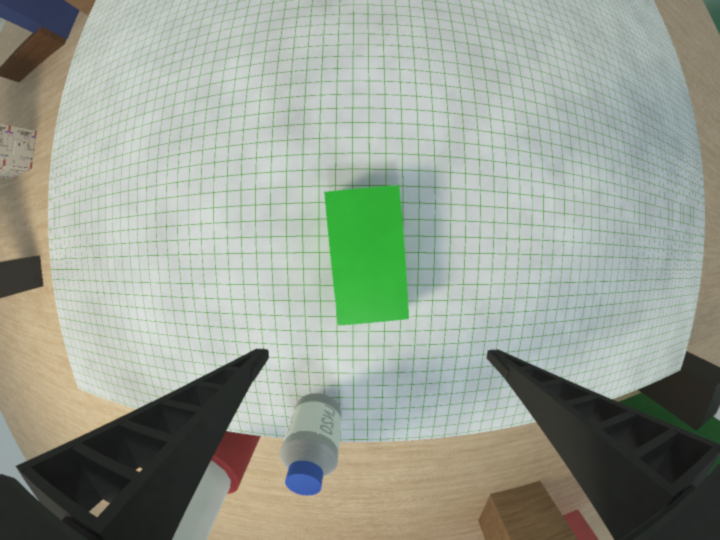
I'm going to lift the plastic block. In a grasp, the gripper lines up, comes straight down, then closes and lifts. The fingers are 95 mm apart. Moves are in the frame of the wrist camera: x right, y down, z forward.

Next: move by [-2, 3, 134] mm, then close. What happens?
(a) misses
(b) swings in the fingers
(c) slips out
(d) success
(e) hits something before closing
c

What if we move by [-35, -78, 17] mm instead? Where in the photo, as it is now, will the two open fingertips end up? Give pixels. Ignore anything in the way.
[217, 187] and [405, 185]
